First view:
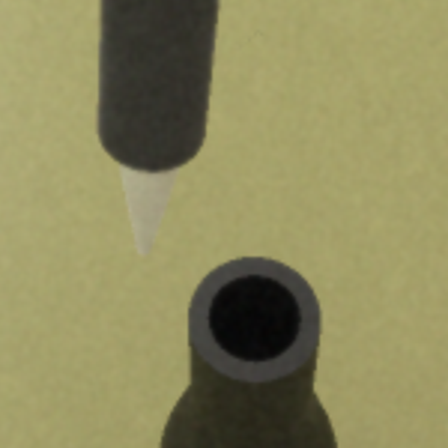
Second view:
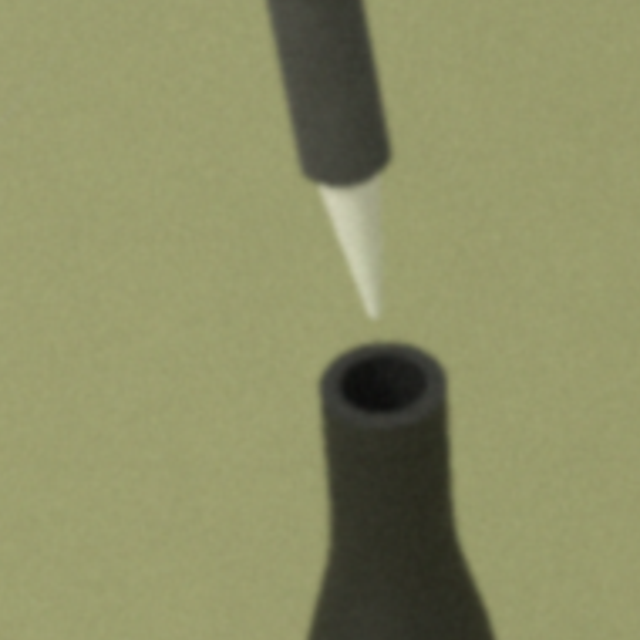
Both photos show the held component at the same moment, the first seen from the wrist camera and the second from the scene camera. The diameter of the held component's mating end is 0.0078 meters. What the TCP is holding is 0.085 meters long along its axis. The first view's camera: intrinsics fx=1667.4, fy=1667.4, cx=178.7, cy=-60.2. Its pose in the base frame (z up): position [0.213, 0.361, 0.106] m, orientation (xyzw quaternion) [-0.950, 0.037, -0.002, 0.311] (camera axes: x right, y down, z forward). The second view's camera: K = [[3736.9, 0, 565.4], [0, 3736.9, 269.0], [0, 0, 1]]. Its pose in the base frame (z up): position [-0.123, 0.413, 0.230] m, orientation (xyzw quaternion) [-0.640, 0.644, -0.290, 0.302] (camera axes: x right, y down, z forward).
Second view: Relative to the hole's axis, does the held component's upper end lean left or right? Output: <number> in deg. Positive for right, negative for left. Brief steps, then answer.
Tip at (376, 314)
30 mm back along its center line: (335, 105)
If it were straight, that would be at (362, 115)
The difference has a component of 26.4 px left
At about 8.78 px/mm, that's 26.4 / 8.78 = 3.0 mm
Its upper end leans asin(3.0 / 30) = 6° that way, so its tip points right
Answer: -6
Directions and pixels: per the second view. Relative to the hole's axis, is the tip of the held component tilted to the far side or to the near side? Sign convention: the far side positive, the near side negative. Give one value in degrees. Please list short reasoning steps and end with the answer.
If it were straight, the held component would be seen about 49° from end-on
It's seen about 54° from end-on
Its upper end leans 54 - 49 = 5° to the far side, so its tip points to the near side
Answer: -5
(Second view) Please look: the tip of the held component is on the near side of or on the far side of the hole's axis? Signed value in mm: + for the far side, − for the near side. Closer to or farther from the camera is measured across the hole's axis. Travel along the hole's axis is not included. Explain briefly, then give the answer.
The second view: tip at (376, 314), hole at (383, 384)
The first view: tip at (144, 248), hole at (254, 317)
Let g be the gap along the axis, d the offset away from the second view's camera, and s the offset to the right in the second view
s ≈ -0.3 mm
In the second view it looks 8.4 mm out along the axis: 0.74 g + 0.67 d = 8.4
In the first view it looks -12.5 mm across the axis (right is positive): 0.98 d + 0.22 s = -12.5
Solving: g = 22.8 mm, d = -12.7 mm
Answer: -12.7
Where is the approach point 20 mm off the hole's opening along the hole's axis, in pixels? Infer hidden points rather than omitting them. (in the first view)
(257, 244)
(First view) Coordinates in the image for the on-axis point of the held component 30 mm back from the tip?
(154, 81)
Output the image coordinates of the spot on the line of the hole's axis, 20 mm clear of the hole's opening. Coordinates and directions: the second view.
(374, 262)
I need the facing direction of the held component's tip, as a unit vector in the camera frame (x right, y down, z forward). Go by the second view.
[0.12, 0.80, 0.58]
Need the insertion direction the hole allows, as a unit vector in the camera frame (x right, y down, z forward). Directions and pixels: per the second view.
[0.02, 0.76, 0.65]
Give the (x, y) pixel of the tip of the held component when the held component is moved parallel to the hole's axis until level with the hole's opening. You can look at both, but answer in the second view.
(385, 453)
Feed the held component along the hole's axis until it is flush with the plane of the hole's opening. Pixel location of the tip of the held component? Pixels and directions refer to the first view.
(150, 331)
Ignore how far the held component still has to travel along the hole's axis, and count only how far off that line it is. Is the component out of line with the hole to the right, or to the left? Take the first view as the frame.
left
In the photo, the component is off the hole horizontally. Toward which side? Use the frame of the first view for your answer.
The left side
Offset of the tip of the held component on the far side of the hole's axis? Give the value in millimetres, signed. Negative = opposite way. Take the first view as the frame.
-1.6
